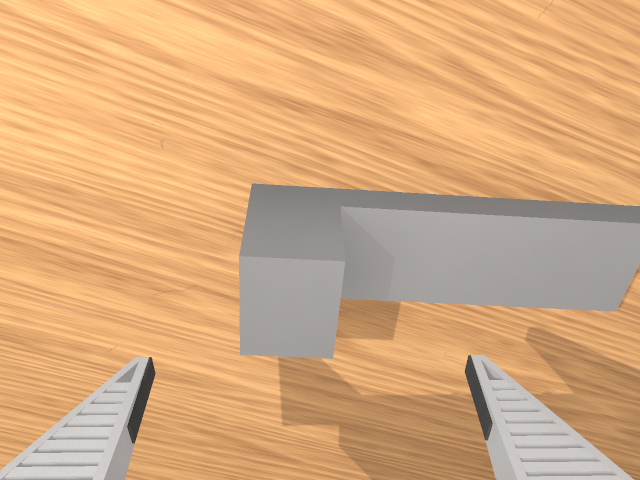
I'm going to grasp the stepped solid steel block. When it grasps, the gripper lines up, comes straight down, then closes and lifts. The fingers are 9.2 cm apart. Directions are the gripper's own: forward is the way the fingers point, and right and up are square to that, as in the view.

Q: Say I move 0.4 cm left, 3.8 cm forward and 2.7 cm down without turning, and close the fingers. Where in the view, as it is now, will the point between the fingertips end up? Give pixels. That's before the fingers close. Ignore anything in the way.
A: [300, 338]

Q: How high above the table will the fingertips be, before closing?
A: 2.7 cm

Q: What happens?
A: The fingers miss it, and close on air.
